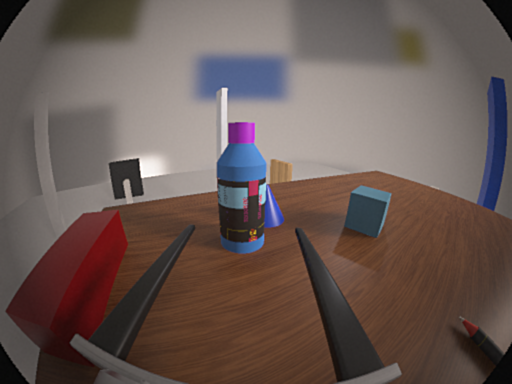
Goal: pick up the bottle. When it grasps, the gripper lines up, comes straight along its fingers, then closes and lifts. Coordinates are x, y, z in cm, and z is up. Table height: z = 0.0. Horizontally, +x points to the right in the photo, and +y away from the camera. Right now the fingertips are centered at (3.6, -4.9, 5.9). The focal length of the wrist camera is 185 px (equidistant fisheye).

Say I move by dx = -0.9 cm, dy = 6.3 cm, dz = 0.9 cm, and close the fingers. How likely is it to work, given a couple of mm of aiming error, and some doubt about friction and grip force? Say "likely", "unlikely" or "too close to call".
too close to call

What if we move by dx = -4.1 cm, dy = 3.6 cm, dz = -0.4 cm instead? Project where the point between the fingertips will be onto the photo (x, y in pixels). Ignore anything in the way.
(204, 213)

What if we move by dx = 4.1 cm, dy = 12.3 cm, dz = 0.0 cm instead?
(278, 184)

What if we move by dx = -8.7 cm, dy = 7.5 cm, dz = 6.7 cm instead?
(171, 138)

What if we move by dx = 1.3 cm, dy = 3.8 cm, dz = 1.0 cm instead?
(260, 199)
